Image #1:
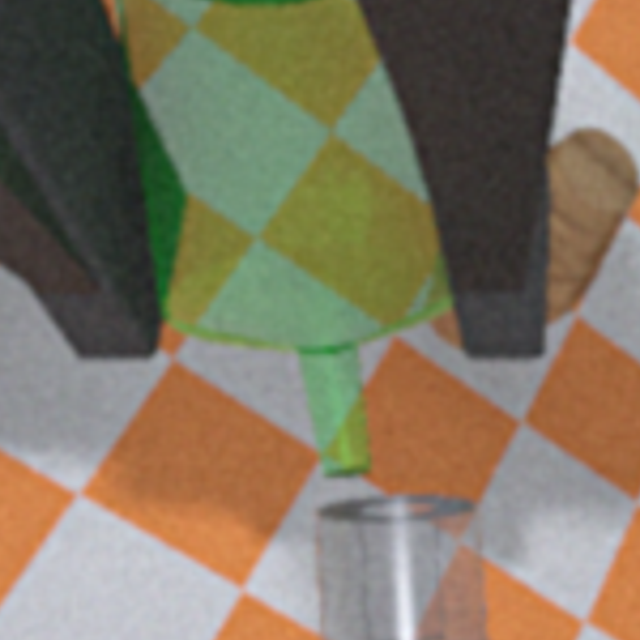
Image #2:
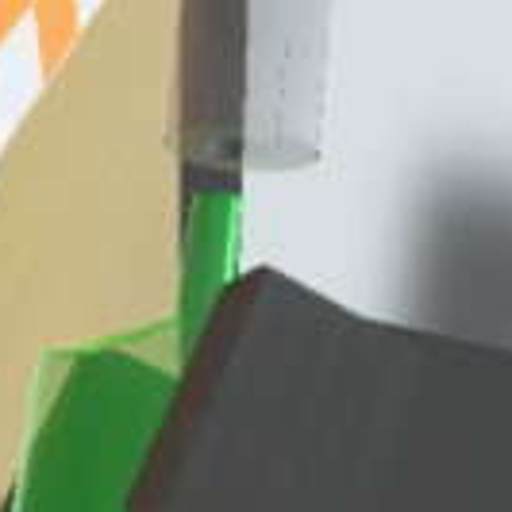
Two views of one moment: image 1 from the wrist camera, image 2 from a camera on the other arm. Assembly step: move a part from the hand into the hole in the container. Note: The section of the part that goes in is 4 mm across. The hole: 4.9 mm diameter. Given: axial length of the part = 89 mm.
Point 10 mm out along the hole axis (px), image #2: [228, 290]
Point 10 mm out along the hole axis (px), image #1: [389, 362]
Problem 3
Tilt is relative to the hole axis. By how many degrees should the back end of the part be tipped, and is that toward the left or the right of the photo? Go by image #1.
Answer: 6°, toward the right.
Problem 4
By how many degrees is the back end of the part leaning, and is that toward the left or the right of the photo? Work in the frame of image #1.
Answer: 6°, toward the left.
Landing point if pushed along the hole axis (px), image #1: [350, 513]
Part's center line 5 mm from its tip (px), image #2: [208, 265]
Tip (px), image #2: [217, 196]
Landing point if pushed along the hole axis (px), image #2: [221, 160]
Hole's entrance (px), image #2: [241, 150]
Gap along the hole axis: 2.7 mm
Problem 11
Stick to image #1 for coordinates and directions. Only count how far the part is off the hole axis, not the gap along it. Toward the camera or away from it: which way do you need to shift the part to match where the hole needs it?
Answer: Toward
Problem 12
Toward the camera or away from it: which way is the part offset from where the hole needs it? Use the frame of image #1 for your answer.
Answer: Away
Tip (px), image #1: [348, 473]
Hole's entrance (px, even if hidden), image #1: [397, 509]
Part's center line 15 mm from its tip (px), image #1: [312, 256]
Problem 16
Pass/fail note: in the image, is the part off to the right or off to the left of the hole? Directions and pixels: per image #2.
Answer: Off to the left
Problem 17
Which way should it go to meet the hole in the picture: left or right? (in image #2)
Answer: Right
